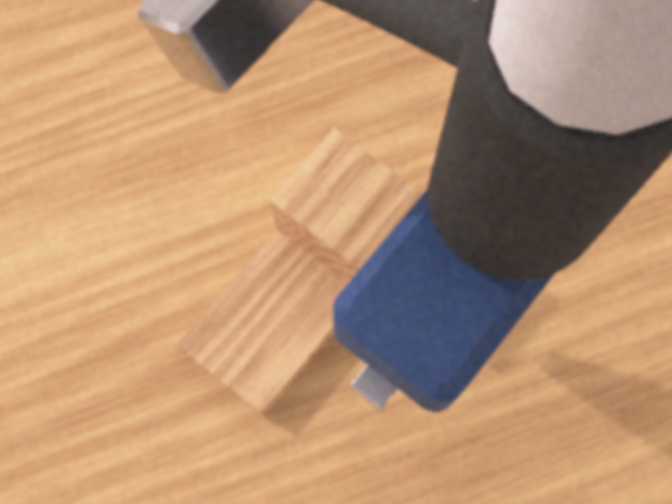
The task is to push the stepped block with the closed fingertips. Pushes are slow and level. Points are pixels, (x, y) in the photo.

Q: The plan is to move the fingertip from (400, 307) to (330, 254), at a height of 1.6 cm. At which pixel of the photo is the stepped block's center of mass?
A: (324, 248)

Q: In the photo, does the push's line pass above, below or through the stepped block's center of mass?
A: Through it

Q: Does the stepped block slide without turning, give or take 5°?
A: Yes
